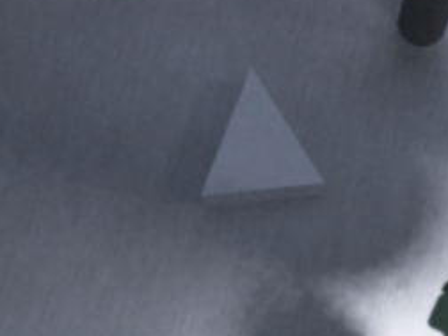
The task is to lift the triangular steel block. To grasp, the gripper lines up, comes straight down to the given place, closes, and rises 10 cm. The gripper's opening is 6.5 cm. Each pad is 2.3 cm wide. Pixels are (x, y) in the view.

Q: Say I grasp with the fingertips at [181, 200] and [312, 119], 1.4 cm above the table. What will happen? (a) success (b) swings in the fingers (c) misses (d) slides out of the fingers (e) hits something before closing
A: a
